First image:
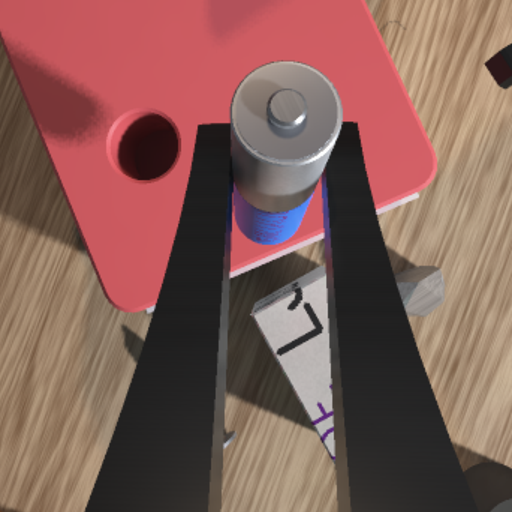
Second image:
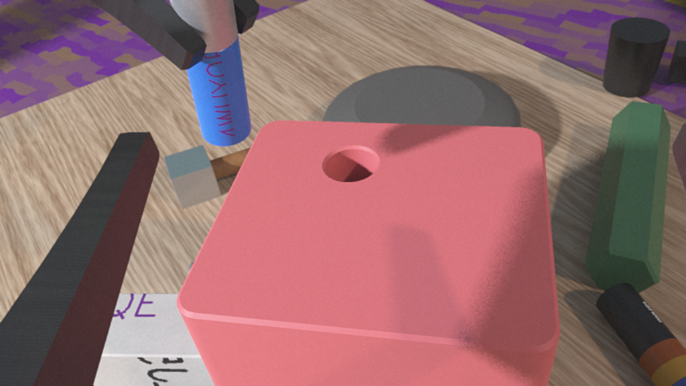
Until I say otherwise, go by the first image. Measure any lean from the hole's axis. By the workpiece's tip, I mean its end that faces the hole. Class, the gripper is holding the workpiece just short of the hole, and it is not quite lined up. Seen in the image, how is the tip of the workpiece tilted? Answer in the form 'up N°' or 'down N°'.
down 10°
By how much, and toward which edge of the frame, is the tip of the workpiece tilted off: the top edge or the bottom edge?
10° toward the bottom edge
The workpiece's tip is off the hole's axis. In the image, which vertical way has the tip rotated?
Down
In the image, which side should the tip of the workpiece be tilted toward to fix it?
Right
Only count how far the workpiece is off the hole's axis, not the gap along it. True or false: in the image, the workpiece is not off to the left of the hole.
True
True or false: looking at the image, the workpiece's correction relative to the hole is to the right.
False
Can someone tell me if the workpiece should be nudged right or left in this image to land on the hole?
It should be nudged left.
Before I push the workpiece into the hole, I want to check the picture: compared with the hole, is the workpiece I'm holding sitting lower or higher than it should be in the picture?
lower
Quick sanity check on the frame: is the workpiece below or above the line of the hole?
Below
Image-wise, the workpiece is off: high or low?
Low
